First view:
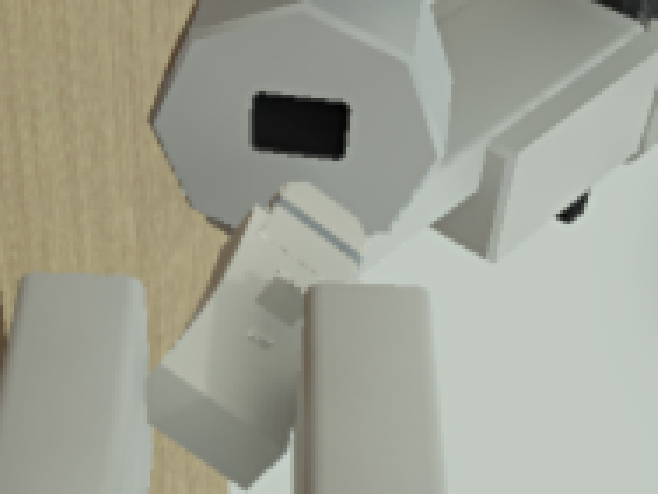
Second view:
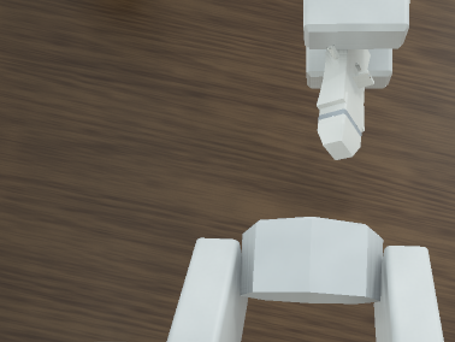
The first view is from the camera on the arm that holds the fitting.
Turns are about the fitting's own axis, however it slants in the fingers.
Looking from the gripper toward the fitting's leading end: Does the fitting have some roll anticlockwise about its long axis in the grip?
No
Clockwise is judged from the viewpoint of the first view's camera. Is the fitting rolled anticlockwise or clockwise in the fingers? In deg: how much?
29.5 degrees clockwise
